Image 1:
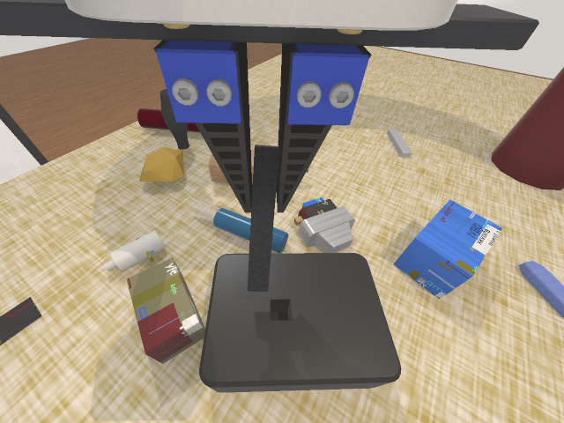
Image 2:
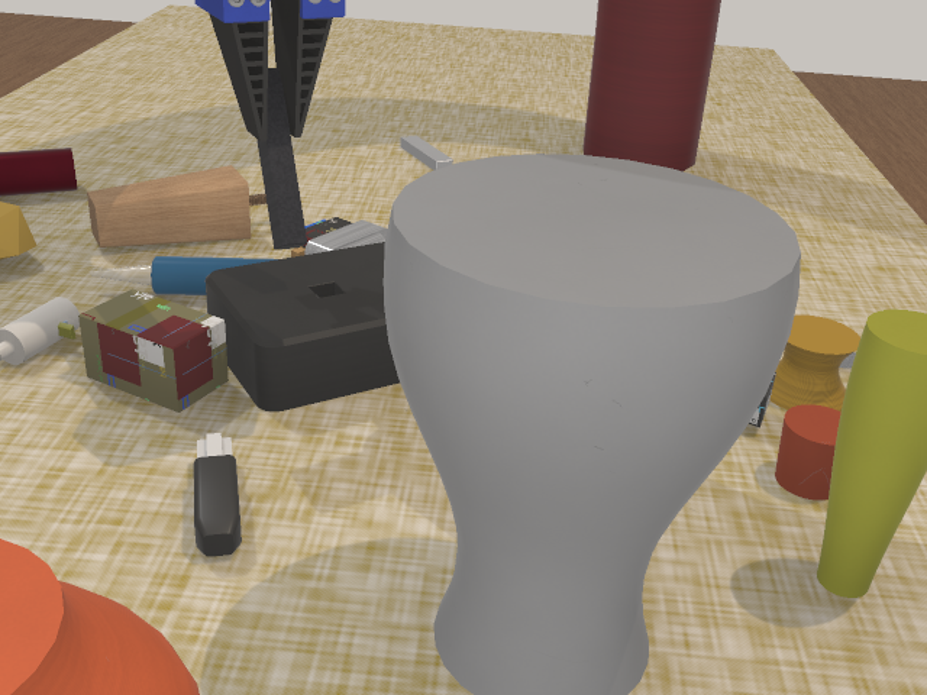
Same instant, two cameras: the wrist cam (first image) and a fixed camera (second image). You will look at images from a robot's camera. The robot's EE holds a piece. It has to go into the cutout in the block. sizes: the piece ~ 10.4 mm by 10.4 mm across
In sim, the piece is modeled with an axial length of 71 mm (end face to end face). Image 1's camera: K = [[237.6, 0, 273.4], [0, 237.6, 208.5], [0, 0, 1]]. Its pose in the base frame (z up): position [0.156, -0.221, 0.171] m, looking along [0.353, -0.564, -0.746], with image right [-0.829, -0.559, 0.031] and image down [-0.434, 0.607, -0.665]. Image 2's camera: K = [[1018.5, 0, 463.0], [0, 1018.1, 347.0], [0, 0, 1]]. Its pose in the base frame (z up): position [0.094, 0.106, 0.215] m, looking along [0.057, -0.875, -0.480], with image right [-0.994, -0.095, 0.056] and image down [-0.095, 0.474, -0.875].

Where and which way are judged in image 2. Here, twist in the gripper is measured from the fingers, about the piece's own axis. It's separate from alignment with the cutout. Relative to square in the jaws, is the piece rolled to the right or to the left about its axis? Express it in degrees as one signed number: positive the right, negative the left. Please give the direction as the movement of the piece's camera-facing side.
2

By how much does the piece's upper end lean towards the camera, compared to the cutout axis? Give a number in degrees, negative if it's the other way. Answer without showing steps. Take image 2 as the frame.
-31

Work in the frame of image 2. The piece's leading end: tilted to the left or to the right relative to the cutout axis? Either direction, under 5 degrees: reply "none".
Right
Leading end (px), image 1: (257, 285)
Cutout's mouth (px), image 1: (280, 309)
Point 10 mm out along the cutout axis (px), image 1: (281, 302)
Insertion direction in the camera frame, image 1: [-0.03, 0.67, 0.75]
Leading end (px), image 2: (290, 247)
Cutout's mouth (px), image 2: (326, 289)
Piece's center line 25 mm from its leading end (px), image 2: (281, 185)
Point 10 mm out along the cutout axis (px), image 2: (326, 267)
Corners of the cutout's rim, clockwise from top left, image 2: (308, 286), (334, 281), (345, 292), (319, 297)
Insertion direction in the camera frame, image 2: [-0.06, 0.88, 0.48]
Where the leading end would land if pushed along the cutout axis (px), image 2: (292, 289)
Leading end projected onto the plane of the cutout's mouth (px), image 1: (258, 299)
